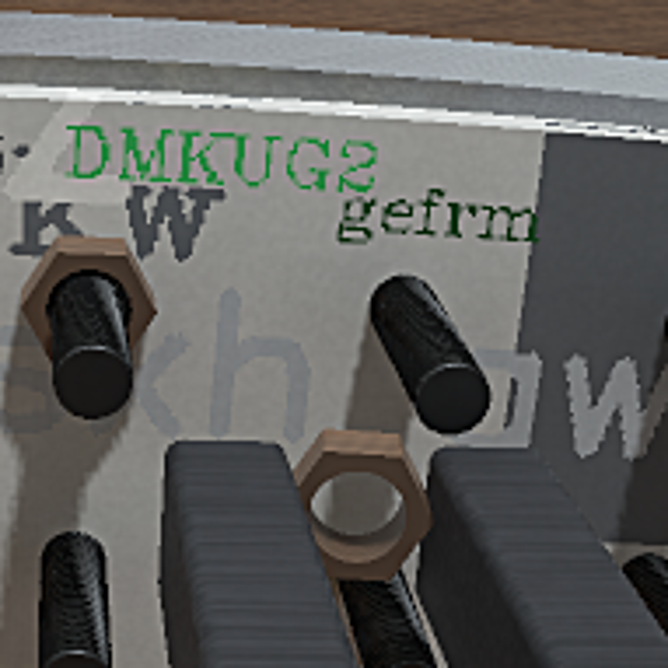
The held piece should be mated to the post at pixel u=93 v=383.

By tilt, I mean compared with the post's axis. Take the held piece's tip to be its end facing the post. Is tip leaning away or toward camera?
away
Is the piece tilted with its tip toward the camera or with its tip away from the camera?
It's tilted 5° with its tip away from the camera.
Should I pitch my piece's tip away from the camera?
No.
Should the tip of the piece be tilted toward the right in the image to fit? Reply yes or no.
no
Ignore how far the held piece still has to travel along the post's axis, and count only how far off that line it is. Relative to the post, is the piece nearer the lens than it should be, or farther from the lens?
Farther
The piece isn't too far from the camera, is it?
Yes, it is.
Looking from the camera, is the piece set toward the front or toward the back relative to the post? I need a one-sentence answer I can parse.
It is set toward the back.
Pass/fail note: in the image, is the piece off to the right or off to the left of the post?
Off to the right
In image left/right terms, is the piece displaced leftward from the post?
No
